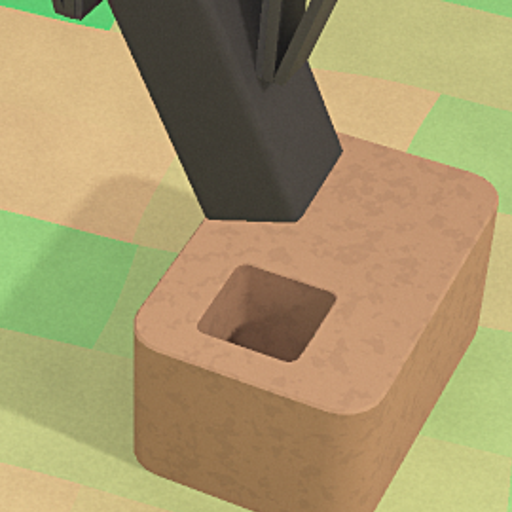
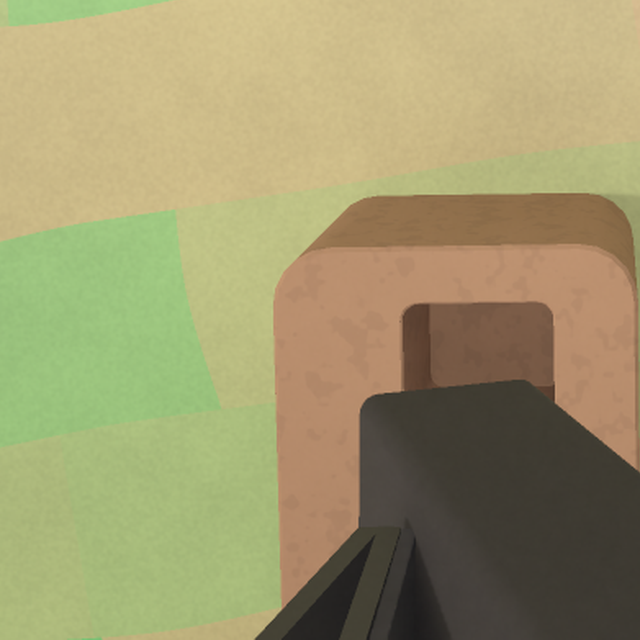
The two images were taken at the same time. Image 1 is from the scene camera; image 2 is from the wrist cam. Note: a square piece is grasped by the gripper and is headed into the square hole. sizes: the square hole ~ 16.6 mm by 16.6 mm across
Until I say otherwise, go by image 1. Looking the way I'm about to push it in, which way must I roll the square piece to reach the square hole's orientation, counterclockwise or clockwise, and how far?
Counterclockwise, 2°.
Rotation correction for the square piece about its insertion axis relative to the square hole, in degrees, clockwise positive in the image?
-2
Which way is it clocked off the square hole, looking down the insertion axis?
Clockwise
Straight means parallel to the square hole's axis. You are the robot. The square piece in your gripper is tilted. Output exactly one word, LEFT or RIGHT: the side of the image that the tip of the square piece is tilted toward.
RIGHT
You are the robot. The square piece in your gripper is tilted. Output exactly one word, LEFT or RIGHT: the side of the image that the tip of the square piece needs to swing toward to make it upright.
LEFT
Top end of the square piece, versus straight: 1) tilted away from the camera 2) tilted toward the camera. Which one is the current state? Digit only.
1
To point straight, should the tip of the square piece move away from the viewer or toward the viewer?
away
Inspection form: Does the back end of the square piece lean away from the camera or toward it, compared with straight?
The back end leans 3° away from the camera.
